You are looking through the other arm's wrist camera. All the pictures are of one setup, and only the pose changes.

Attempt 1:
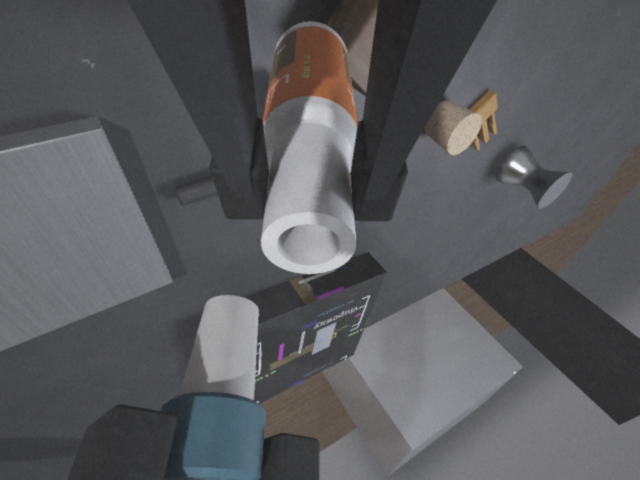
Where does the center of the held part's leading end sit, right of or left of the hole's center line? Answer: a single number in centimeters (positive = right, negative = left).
-1.47

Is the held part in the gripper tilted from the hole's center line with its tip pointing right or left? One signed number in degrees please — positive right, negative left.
0
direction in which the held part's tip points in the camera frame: [-0.01, -0.78, 0.63]

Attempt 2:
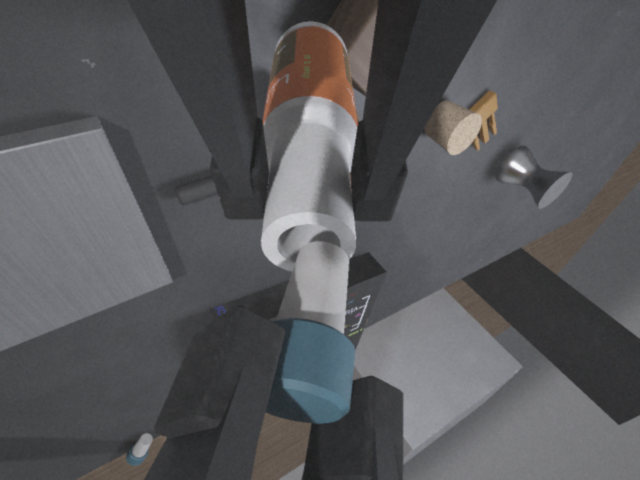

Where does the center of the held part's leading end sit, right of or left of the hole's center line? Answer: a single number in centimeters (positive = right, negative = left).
0.31

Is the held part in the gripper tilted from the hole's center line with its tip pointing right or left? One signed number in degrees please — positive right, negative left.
10
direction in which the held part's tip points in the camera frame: [0.16, -0.75, 0.65]

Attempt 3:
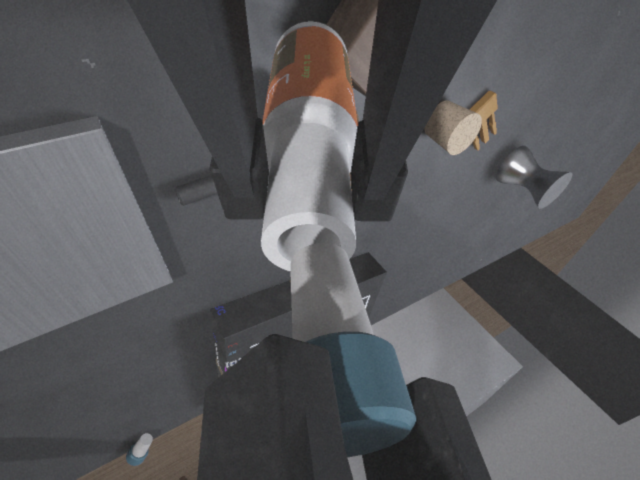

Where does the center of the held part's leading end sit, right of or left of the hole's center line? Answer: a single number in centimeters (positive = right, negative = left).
0.21

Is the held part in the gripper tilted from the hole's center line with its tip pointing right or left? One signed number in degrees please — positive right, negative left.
-7
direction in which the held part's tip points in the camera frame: [-0.14, -0.72, 0.68]

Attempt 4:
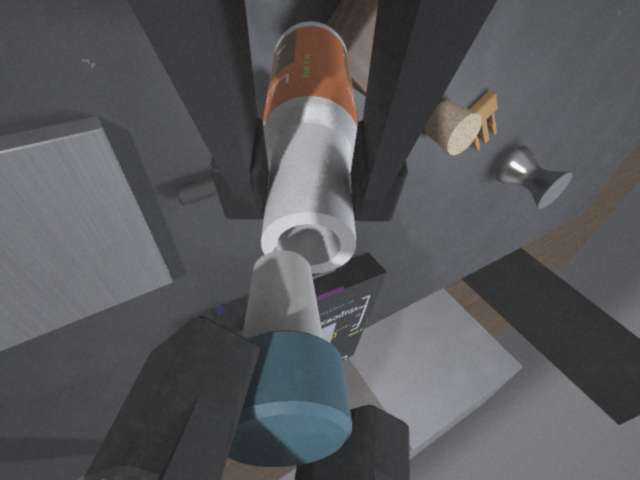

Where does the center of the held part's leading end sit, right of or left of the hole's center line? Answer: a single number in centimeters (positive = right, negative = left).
-0.51

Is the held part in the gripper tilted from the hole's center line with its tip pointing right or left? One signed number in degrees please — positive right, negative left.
-4
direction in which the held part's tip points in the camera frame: [-0.09, -0.65, 0.76]

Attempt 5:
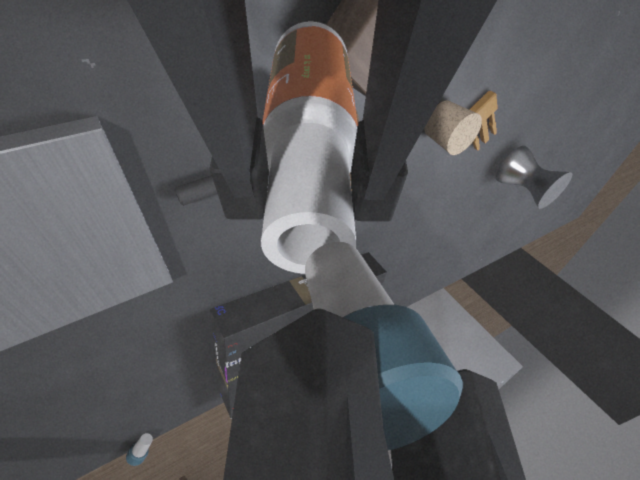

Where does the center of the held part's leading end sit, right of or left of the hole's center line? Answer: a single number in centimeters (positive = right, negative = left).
0.48

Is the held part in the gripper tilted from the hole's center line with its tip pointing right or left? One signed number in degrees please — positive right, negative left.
-13
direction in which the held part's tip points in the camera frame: [-0.23, -0.56, 0.79]

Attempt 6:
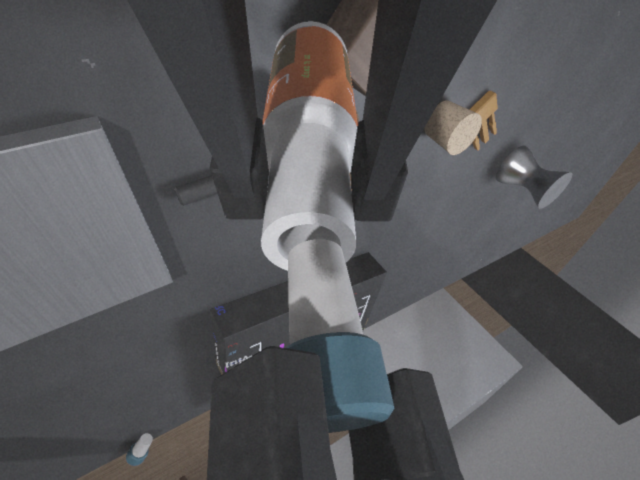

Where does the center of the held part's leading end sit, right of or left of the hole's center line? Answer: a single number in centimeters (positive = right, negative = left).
0.13

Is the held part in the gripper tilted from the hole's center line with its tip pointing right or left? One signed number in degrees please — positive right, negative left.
-6
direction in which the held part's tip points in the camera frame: [-0.12, -0.82, 0.57]

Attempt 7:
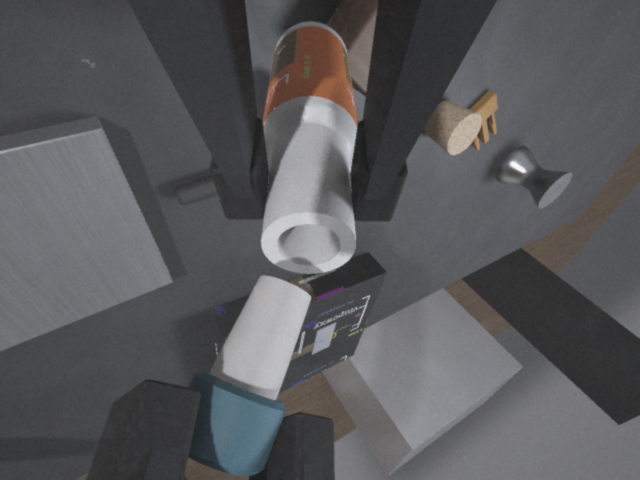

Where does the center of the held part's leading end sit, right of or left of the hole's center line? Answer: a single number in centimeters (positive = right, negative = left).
-0.44

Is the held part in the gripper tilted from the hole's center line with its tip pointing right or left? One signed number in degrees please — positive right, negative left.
20
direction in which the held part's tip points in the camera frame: [0.36, -0.87, 0.34]

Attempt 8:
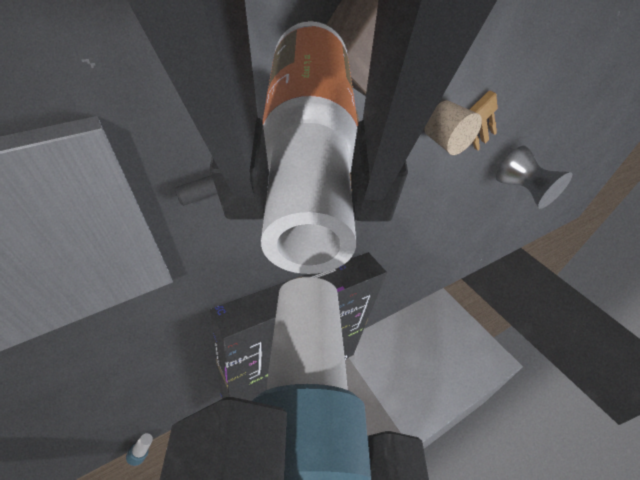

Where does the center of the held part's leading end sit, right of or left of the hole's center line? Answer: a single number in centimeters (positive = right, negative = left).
0.00

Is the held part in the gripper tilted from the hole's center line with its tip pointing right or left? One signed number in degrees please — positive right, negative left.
0
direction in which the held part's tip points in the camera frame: [-0.01, -0.78, 0.63]
